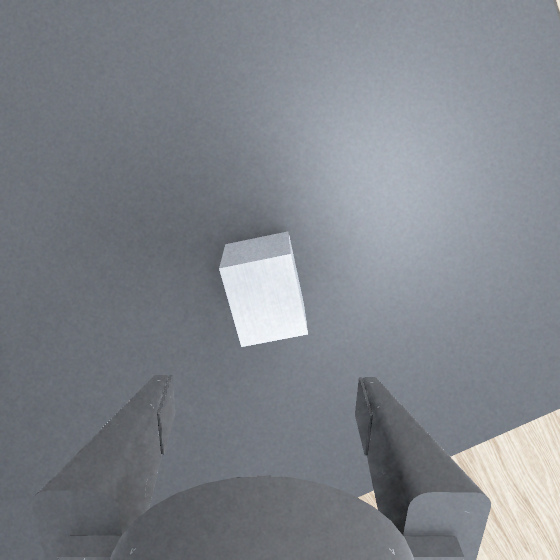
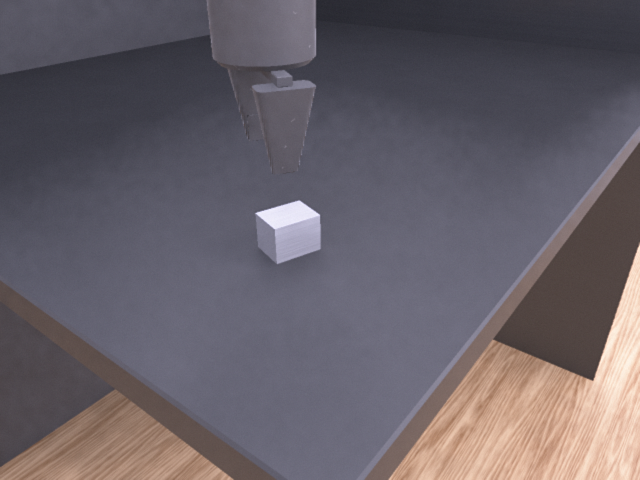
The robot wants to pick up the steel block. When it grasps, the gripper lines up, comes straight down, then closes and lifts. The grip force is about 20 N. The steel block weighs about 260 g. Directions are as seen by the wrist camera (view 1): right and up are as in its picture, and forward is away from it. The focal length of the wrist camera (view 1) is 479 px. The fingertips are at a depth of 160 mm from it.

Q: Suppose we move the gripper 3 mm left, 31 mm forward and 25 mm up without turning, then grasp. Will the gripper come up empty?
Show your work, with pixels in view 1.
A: Open fingertips: (183, 311) and (337, 314)
Their height above the table: 40 mm
Way in: clear.
Between the pads: nothing. They close 10 mm short of it.
Answer: Yes
